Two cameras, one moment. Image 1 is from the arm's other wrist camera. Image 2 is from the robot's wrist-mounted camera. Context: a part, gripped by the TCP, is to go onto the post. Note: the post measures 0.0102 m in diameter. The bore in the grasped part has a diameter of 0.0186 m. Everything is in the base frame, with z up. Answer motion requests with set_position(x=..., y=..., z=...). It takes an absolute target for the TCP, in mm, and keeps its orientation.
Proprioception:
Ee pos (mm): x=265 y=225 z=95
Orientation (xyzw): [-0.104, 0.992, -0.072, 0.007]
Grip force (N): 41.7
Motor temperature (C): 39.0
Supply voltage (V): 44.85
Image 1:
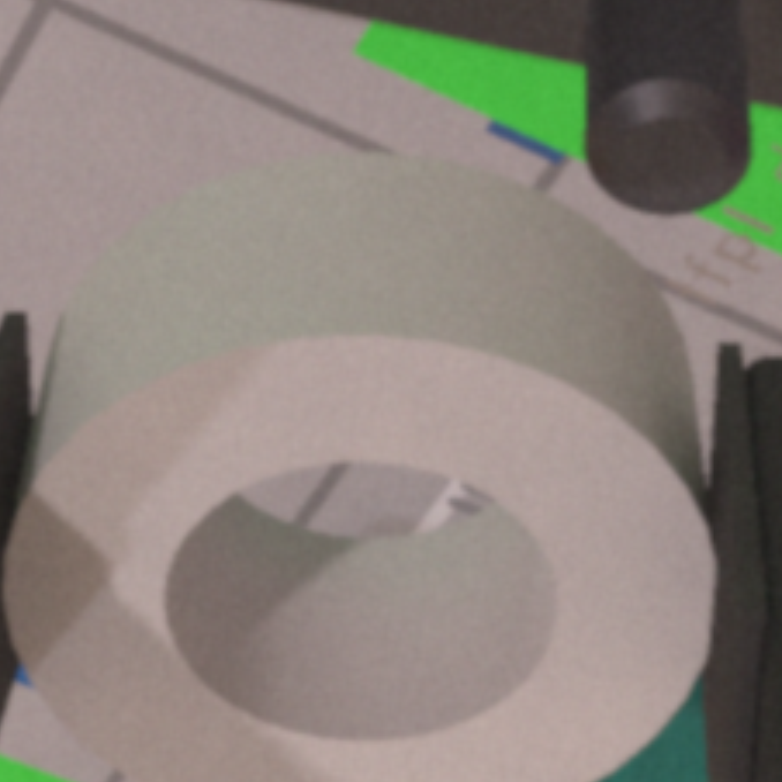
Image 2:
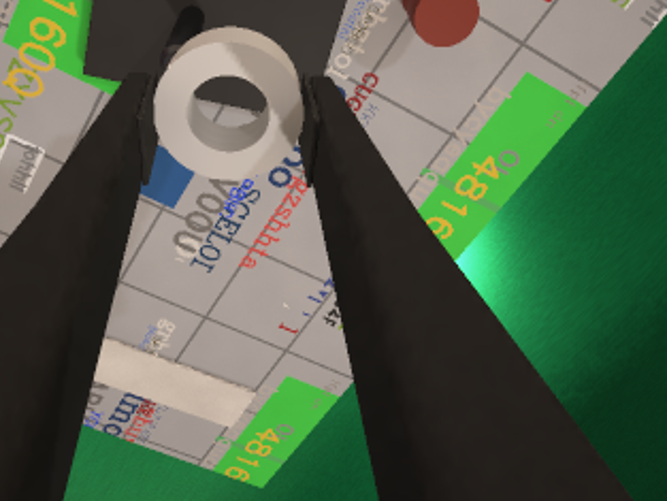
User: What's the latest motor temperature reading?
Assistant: 39.0 C
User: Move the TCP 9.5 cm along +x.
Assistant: set_position(x=360, y=225, z=95)
